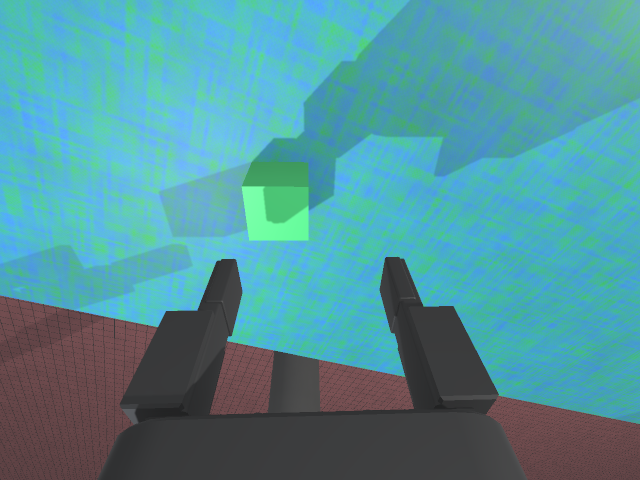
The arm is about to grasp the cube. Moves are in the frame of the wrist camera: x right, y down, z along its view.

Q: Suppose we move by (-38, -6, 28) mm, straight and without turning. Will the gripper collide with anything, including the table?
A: No

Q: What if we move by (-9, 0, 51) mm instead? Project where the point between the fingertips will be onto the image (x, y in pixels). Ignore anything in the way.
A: (301, 267)

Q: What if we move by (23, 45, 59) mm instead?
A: (343, 324)

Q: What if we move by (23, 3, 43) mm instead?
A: (345, 272)

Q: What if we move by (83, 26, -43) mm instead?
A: (503, 347)

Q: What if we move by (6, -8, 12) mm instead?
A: (321, 259)

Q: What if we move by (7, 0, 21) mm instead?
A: (323, 271)

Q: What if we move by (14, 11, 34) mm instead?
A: (332, 286)

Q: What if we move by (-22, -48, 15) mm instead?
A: (276, 194)
